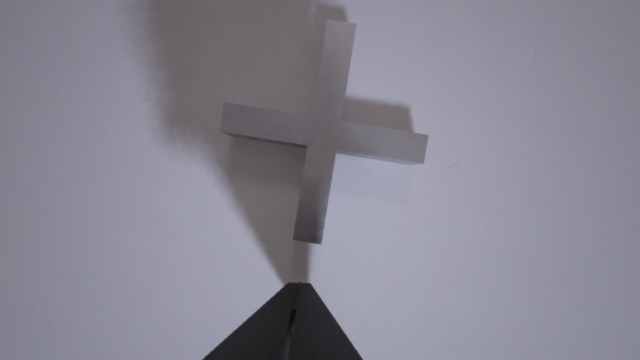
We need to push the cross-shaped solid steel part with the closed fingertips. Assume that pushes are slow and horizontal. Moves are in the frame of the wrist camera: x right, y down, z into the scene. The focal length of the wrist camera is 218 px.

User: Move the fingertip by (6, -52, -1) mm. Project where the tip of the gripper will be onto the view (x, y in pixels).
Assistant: (310, 203)

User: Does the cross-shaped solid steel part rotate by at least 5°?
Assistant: No.

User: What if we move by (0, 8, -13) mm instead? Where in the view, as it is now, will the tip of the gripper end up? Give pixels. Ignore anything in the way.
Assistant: (296, 323)
